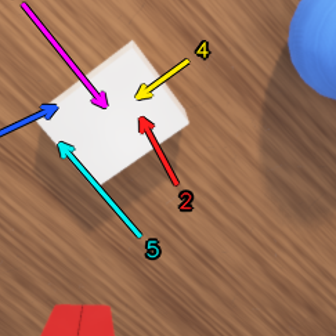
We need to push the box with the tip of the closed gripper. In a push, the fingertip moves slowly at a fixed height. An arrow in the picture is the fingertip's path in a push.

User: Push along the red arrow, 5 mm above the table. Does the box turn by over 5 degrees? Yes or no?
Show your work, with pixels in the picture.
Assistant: The push goes from [176, 183] to [141, 119].
In the picture, it goes mostly up.
The center of mass is at [113, 114]. Projected to the push's height, it's at [114, 110].
The push's line passes right of the center of mass.
Pushing up, right of the center of mass, turns it counterclockwise.
Answer: Yes
